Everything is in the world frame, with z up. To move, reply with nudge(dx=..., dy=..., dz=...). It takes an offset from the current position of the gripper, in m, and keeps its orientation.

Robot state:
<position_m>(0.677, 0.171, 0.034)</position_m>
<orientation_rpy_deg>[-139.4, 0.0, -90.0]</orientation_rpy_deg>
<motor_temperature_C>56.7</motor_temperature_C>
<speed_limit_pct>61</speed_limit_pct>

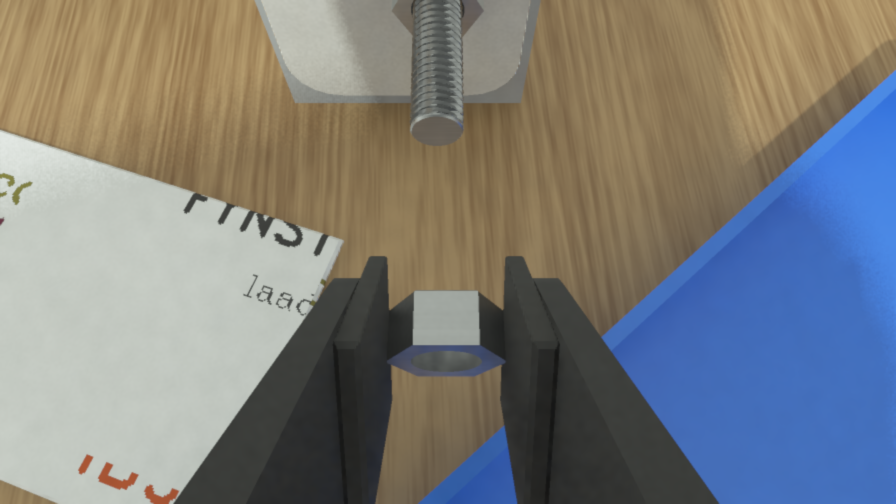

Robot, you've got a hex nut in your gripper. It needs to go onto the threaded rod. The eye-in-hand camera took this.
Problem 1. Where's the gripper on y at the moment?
0.171 m
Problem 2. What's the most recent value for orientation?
[-139.4, 0.0, -90.0]
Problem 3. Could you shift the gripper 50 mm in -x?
nudge(dx=-0.050, dy=0.000, dz=0.000)
